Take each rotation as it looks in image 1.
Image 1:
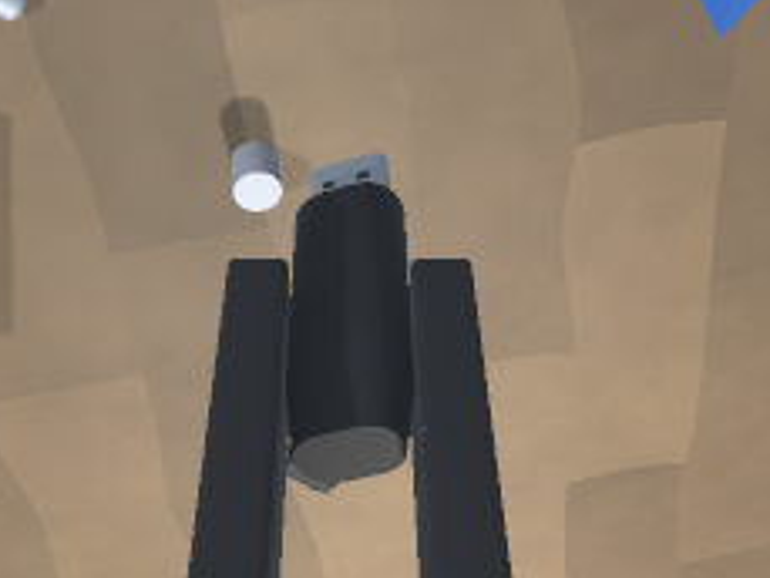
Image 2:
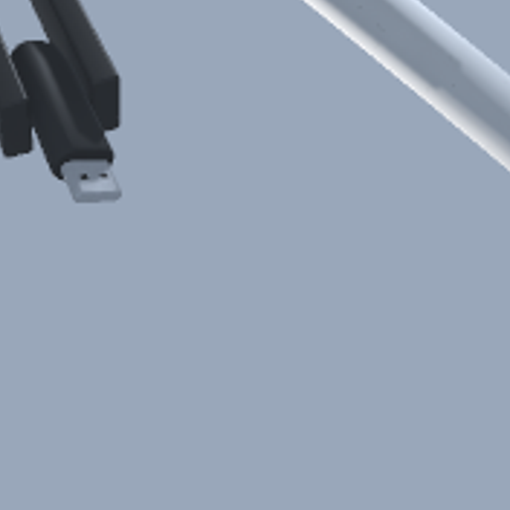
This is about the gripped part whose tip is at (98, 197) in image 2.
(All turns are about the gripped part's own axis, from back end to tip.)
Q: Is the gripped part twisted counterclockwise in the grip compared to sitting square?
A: yes
